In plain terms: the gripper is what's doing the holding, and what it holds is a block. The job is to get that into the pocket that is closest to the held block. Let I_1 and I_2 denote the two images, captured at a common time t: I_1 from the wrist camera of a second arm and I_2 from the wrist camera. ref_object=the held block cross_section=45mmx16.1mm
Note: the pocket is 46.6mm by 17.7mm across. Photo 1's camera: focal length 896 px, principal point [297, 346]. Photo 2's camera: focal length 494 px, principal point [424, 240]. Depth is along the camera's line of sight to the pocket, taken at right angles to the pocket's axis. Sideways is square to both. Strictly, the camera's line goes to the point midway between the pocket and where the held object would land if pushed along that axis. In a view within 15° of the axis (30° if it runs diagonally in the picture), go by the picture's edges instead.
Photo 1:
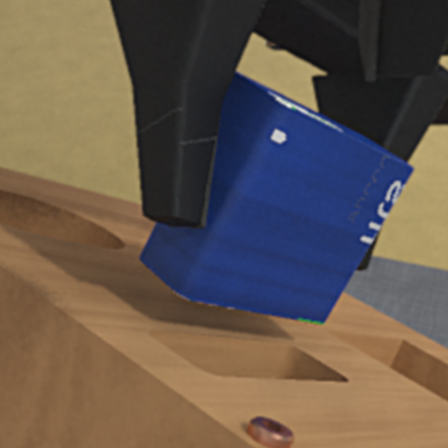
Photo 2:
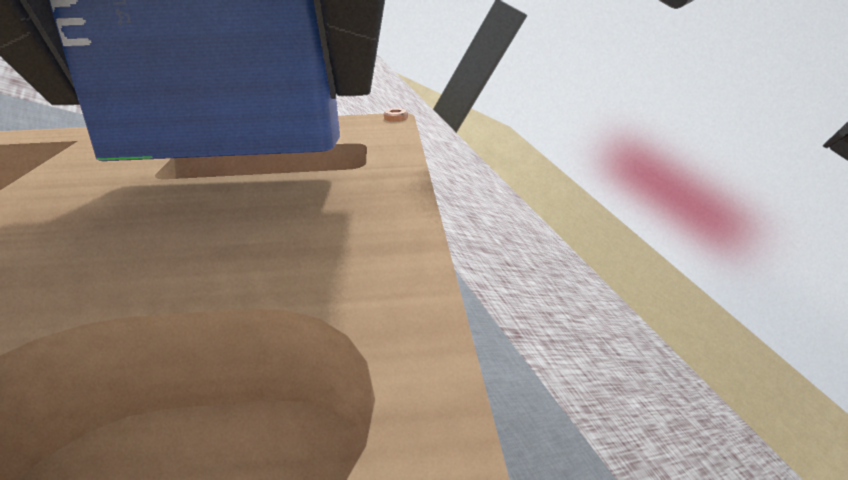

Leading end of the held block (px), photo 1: [238, 293]
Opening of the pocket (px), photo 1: [256, 358]
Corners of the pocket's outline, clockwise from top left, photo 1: [140, 329], [292, 344], [355, 382], [209, 376]
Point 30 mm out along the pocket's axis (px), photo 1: [320, 210]
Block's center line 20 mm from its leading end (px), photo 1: [286, 205]
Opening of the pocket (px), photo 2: [266, 159]
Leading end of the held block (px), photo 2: [225, 147]
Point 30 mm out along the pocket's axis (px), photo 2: [240, 20]
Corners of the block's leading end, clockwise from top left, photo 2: [89, 162], [133, 144], [341, 135], [332, 151]
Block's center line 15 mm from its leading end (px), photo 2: [210, 69]
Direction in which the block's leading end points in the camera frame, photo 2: [0.04, 0.92, 0.39]
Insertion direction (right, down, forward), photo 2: [0.02, 0.86, 0.50]
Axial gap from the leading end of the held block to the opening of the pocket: 7.9 mm
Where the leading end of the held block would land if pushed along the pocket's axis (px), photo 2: [234, 183]
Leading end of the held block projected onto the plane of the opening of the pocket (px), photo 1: [223, 329]

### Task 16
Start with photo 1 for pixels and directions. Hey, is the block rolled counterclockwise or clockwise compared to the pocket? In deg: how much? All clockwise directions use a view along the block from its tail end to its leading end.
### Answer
3 degrees clockwise

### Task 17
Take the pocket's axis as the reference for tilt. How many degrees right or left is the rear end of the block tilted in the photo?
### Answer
6° right.

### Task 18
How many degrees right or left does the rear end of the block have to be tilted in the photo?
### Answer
6° left.

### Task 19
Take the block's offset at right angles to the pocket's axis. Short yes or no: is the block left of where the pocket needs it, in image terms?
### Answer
Yes

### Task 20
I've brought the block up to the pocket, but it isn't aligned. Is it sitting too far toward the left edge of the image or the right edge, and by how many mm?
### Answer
The left edge, 8.2 mm

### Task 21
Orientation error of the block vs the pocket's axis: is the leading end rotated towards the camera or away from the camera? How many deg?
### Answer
4 degrees away

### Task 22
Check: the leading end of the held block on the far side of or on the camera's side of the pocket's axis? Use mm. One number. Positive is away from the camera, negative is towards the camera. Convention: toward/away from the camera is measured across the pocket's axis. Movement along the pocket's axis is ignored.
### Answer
11.3

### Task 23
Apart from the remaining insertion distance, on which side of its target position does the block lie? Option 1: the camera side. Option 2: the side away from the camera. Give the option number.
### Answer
2

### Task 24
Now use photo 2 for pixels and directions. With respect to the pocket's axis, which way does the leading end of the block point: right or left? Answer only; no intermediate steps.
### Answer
Left

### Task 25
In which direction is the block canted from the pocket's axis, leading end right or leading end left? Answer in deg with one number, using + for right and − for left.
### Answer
-2
